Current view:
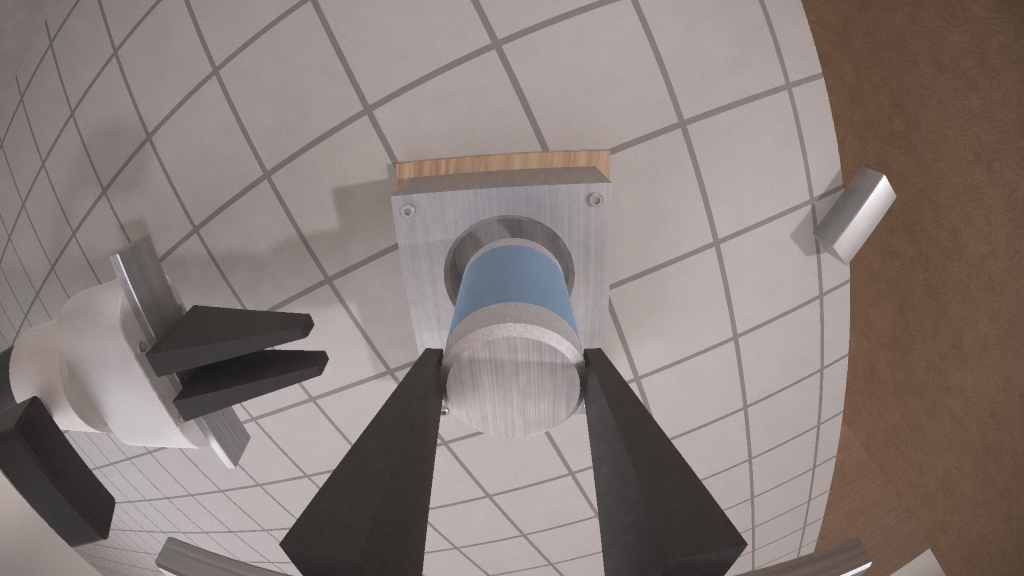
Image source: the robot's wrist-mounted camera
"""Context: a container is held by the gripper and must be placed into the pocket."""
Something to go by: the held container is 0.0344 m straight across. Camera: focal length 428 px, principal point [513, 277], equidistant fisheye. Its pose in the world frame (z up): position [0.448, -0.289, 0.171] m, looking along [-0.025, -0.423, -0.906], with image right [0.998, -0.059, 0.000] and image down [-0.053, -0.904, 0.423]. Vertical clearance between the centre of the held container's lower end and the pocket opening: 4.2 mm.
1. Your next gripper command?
It's lined up and straight, so push it straight in.
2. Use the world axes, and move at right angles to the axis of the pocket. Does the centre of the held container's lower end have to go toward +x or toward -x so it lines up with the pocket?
-x
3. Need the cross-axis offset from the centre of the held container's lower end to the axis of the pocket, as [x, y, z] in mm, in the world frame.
[-1.5, 0.2, 0.0]
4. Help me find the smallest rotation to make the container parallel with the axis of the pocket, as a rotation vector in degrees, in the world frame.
[0, 0, 0]
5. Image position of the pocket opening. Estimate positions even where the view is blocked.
[509, 278]
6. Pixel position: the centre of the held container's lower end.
[513, 283]
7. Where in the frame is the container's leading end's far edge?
[512, 321]
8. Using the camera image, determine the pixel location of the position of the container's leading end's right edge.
[557, 284]
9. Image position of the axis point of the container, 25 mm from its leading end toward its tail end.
[513, 321]
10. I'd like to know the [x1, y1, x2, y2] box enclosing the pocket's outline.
[448, 219, 569, 329]
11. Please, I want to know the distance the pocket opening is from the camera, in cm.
14.9 cm
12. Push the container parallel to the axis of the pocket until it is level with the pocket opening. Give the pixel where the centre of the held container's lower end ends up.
[513, 278]
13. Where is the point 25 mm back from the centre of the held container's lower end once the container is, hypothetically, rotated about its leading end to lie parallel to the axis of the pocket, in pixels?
[513, 321]
